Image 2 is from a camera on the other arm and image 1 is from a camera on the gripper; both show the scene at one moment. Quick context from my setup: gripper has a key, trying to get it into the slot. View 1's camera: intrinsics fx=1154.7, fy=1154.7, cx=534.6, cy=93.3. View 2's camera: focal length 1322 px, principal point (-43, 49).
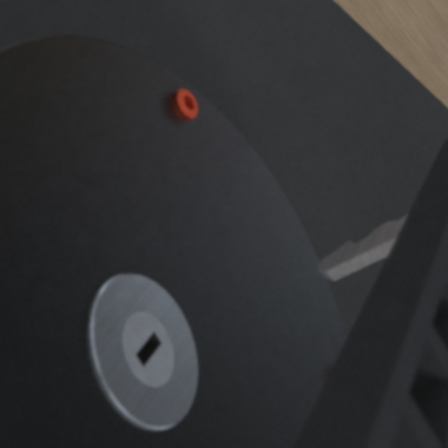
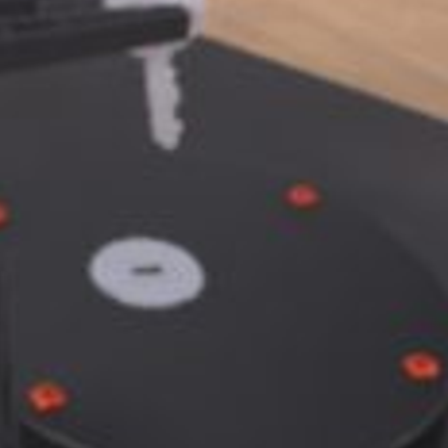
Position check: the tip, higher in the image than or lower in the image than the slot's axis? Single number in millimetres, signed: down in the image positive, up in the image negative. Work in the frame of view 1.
-2
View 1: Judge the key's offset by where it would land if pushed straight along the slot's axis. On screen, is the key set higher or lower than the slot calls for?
higher
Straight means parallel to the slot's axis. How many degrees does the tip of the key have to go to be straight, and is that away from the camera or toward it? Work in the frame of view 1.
11.0°, toward the camera
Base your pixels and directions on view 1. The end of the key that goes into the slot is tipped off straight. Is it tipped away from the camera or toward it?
away
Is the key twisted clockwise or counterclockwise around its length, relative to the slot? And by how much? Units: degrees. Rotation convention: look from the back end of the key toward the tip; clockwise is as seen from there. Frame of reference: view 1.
Counterclockwise, 7.6 degrees
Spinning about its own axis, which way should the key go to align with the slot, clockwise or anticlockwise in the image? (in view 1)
It should go clockwise.
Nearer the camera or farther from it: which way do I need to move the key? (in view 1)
Nearer the camera.
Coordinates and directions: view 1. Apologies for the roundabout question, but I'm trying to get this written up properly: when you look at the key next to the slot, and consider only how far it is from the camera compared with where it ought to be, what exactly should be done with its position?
Move it closer to the camera
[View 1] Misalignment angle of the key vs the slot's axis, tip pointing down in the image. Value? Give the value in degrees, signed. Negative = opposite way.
3.7
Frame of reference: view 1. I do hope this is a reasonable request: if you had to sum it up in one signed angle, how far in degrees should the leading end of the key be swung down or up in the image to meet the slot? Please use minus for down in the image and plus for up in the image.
+3.7°
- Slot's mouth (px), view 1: (148, 349)
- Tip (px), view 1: (323, 269)
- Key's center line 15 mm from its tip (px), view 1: (393, 235)
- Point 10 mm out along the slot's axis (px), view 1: (198, 330)
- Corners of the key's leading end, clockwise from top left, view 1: (321, 260), (329, 269), (325, 278), (316, 268)
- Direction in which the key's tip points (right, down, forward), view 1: [-0.81, 0.41, 0.42]
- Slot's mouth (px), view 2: (147, 270)
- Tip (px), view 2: (170, 146)
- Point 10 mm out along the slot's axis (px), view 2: (150, 236)
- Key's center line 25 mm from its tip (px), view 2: (159, 45)
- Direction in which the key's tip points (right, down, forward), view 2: [0.15, 0.93, 0.34]
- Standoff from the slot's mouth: 34 mm
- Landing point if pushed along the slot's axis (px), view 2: (156, 266)
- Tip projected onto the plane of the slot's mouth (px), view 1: (152, 334)
